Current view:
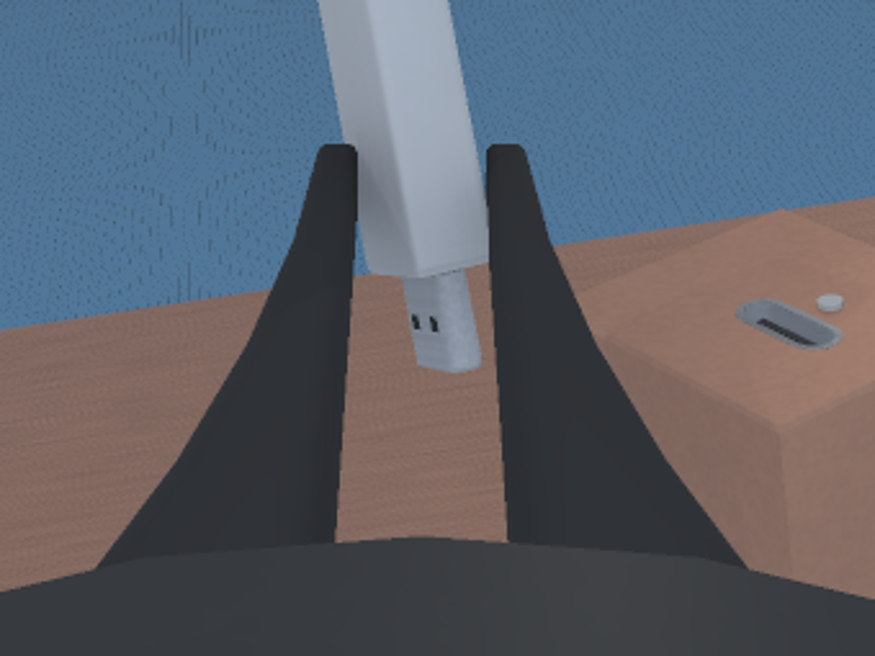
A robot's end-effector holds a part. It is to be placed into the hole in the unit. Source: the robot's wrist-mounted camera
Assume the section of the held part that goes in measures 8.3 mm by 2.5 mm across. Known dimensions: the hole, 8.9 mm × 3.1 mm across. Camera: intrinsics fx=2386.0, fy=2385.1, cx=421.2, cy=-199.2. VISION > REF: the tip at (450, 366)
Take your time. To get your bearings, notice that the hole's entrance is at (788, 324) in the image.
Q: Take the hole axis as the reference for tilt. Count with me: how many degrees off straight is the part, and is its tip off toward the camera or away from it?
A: 19 degrees, toward the camera.
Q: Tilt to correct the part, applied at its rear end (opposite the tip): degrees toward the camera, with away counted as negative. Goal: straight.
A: 19°
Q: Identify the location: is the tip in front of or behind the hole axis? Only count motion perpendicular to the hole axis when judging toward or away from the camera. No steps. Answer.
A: in front
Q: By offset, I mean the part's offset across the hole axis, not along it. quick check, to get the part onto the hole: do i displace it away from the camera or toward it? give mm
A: away from the camera, 13.8 mm
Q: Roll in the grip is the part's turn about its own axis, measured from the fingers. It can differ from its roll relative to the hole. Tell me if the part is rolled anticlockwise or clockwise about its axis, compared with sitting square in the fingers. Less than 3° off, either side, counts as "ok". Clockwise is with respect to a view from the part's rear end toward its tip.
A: anticlockwise
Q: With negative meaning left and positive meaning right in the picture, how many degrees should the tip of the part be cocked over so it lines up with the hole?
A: -5°
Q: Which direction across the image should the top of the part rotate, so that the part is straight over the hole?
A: Right
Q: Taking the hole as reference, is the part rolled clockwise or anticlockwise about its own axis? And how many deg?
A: 9° clockwise
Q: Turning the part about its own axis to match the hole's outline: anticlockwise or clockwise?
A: anticlockwise
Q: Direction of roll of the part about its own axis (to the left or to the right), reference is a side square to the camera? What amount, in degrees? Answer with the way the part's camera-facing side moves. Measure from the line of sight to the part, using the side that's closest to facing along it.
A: 20° right
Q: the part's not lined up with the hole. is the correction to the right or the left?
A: to the right
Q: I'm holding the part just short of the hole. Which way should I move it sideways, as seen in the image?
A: Right.
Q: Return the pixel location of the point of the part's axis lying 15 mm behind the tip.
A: (410, 155)
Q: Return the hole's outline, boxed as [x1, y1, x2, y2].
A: [742, 302, 834, 346]
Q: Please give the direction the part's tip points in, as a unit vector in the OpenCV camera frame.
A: [0.19, 0.98, -0.09]
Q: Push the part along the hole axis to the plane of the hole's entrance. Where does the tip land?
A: (460, 446)
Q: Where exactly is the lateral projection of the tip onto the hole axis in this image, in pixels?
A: (781, 248)
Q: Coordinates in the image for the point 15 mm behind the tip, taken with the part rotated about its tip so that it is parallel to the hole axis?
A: (424, 169)
